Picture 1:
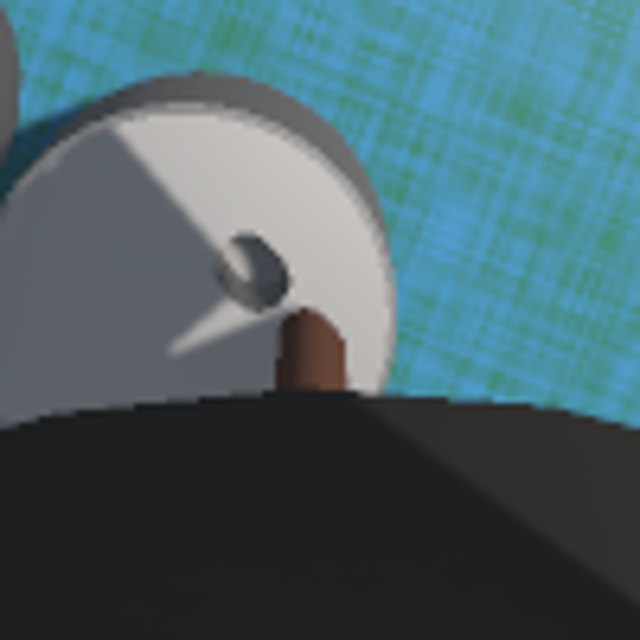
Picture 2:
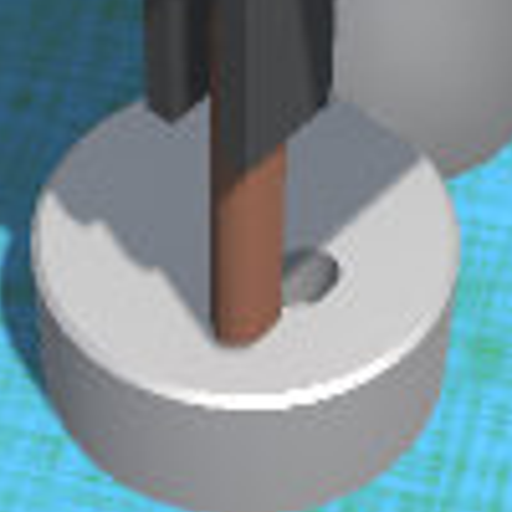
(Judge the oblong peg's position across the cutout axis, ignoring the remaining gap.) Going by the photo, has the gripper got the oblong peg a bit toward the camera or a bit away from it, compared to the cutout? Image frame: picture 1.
A bit away from the camera, 6.1 mm.

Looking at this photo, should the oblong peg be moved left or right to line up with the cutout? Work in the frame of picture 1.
It should be moved left.

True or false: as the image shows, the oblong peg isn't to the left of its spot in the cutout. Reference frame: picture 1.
True
